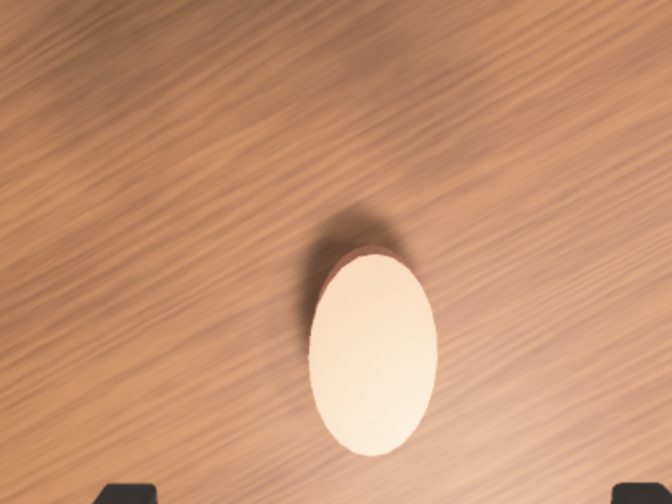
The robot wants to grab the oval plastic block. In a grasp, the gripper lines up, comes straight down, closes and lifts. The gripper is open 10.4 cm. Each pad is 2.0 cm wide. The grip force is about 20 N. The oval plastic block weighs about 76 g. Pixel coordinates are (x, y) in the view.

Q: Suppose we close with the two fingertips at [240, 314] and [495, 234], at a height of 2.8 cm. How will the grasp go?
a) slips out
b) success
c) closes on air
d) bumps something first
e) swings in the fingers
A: c
